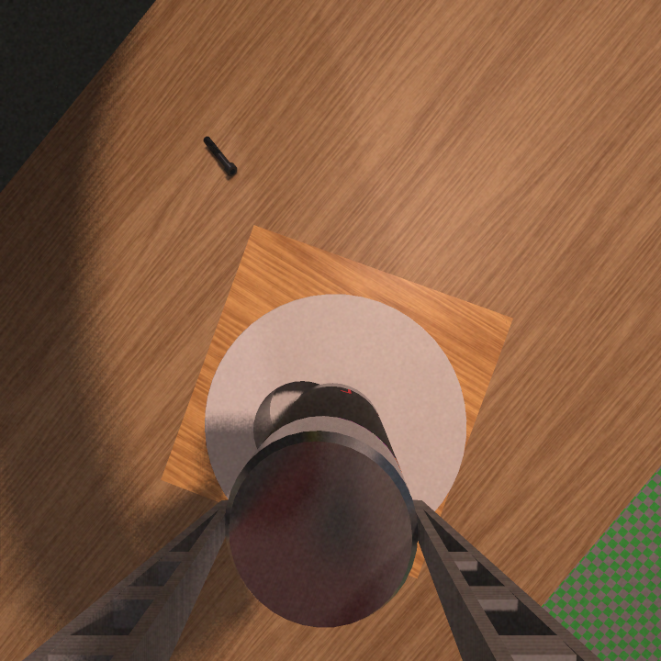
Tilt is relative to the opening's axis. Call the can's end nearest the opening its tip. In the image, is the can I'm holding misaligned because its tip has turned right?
Yes
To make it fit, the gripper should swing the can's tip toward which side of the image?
Left
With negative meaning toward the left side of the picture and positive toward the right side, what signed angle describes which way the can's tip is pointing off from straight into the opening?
+2.2°
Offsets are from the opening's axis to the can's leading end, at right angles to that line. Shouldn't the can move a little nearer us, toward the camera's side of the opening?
No
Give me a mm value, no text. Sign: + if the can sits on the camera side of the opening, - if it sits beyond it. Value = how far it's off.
3.4
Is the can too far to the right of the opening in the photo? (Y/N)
Y
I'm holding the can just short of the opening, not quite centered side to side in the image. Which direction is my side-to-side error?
Rightward.
